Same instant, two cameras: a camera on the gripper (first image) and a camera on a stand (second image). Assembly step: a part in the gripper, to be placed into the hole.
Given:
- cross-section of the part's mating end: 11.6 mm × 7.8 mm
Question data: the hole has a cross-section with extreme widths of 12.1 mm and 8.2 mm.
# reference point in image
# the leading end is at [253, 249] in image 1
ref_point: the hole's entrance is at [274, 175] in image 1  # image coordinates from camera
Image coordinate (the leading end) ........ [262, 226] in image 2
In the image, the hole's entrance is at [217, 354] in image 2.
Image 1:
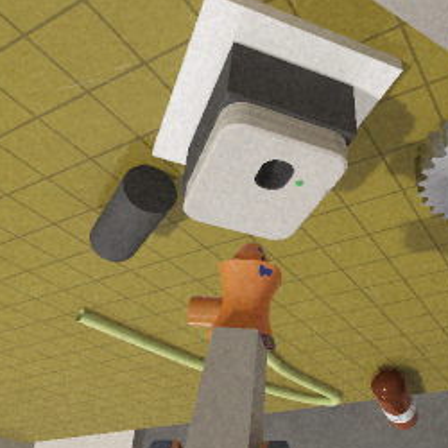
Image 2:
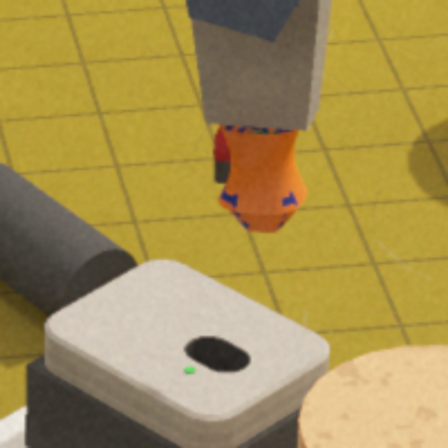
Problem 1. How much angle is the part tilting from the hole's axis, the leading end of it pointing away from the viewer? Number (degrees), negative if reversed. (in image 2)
-5
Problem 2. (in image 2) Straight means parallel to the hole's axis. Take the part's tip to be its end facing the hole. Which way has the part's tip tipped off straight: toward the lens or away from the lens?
Toward the lens, by 5°.
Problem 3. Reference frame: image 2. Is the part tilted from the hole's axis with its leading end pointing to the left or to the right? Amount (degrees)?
right, 4°
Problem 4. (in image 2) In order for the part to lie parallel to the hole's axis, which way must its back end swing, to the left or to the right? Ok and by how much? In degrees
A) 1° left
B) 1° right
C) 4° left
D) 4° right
D
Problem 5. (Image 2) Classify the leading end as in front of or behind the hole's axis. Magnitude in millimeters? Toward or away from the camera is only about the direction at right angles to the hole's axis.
behind, 2 mm
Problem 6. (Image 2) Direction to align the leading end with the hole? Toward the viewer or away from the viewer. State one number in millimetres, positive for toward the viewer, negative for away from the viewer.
+2
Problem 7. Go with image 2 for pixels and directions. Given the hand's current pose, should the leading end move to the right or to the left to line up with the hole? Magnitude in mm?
left, 6 mm
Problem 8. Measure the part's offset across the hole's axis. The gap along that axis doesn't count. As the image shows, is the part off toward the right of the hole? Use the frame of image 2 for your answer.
Yes
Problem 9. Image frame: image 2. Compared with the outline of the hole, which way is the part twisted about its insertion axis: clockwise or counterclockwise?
It's twisted counterclockwise.
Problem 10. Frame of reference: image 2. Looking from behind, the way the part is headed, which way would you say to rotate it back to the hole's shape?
Clockwise.
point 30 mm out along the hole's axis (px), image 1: [269, 277]
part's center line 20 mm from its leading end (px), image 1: [242, 337]
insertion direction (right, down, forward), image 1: [0.02, -0.82, 0.57]
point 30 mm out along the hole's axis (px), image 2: [227, 210]
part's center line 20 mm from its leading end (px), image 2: [262, 120]
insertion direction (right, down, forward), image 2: [0.05, 0.77, 0.64]
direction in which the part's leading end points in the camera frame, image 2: [0.11, 0.83, 0.55]
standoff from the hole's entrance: 26 mm
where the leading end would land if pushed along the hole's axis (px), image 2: [253, 349]
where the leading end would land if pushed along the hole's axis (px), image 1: [259, 161]
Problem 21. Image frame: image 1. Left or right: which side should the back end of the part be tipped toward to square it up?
Right
